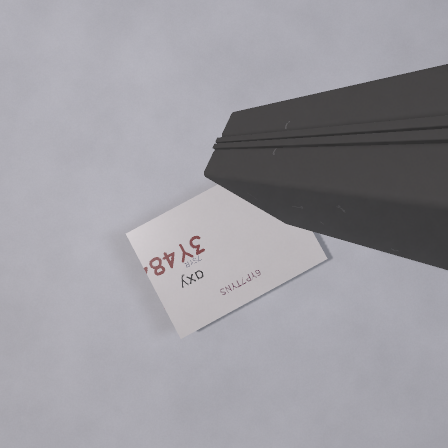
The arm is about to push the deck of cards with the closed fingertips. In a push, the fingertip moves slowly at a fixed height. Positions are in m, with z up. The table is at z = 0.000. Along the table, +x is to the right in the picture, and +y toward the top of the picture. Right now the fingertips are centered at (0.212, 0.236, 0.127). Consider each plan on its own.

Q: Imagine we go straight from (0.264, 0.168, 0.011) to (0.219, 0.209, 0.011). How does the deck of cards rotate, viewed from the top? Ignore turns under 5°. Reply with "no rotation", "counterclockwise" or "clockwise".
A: no rotation

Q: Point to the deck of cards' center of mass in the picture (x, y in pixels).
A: (226, 245)

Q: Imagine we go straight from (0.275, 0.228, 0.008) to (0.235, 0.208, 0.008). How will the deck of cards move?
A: It slides, and turns clockwise by about 20° (seen from above).

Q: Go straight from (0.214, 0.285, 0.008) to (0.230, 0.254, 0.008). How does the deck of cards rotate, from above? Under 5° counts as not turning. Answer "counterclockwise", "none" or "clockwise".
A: clockwise

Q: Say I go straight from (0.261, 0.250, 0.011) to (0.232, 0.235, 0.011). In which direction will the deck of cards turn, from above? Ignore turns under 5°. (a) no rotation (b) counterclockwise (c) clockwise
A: a

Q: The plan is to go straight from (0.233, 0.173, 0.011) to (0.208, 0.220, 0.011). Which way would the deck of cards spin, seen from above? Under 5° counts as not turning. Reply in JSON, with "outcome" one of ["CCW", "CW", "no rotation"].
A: {"outcome": "no rotation"}

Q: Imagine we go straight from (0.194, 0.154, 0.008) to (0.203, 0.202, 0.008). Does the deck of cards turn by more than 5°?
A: Yes.

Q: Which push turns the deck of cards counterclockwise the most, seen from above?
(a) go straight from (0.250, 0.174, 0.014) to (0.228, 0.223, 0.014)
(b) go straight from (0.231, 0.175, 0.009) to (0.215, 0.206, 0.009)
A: (a)
